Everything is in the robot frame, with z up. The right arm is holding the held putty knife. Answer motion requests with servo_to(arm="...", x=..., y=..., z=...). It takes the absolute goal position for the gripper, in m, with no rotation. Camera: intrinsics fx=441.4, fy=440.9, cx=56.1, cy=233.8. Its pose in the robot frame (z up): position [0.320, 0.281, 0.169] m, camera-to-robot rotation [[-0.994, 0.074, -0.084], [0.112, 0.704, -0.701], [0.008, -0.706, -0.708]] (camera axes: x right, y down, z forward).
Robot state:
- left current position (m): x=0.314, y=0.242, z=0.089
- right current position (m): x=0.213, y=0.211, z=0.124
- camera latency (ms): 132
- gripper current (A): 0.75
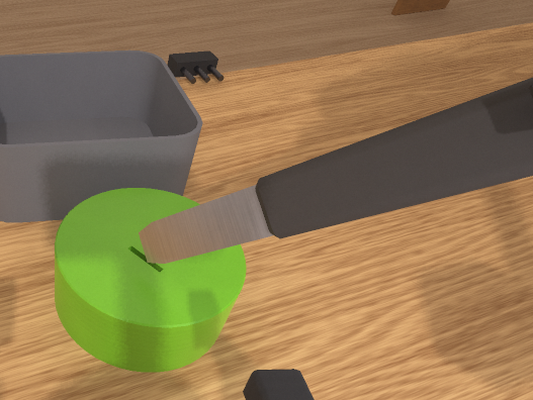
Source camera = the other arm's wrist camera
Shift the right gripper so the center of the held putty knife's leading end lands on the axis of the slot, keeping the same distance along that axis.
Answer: servo_to(arm="right", x=0.210, y=0.208, z=0.124)
